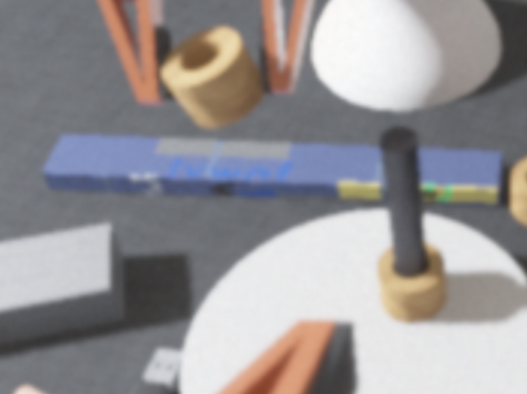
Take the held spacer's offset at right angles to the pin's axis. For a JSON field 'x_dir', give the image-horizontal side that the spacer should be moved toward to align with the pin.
right

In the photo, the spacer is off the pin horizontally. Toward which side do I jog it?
The right side

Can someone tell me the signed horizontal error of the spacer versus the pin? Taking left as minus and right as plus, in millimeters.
-38.6 mm

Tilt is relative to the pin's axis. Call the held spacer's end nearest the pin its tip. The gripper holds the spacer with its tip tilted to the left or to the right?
The tip is tilted to the right.

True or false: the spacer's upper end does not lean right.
true

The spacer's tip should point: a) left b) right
a

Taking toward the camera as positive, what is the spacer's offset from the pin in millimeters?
-12.6 mm

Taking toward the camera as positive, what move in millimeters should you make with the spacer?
12.6 mm
